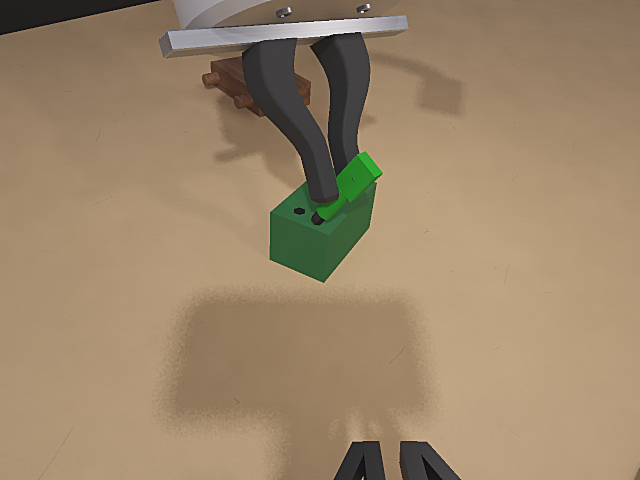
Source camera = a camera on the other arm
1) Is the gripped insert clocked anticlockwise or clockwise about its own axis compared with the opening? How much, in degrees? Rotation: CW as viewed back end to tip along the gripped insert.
Unclear from this view: somewhere between 29° clockwise and 5° anticlockwise. I'd look again from closer, or from another side.
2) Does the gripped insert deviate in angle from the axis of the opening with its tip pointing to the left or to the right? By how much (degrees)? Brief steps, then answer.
Tip at [315, 220]
30 mm back along its center line: [358, 175]
If it were straight, that would be at [321, 153]
The difference has a component of 38.2 px to the right
At about 2.78 px/mm, that's 38.2 / 2.78 = 13.7 mm
Its back end leans asin(13.7 / 30) = 27° that way, so its tip points to the left
Answer: 27° left
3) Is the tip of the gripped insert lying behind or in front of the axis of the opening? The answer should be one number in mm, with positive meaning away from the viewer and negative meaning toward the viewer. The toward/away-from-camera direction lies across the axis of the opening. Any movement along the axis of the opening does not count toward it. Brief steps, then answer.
Tip at [315, 220], opening at [299, 211]
Gap along the axis ≈ 1.4 mm
Pushed straight in, it lands at [315, 223]
Its miss has a component of 11.1 px toward the viewer
Scale that way ≈ 1.44 px/mm
Offset = 11.1 / 1.44 = 7.7 mm
Answer: -7.7
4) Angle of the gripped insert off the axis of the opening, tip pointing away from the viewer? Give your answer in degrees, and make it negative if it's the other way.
14
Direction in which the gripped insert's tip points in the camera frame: [-0.52, 0.50, 0.69]
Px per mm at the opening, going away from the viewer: 1.4
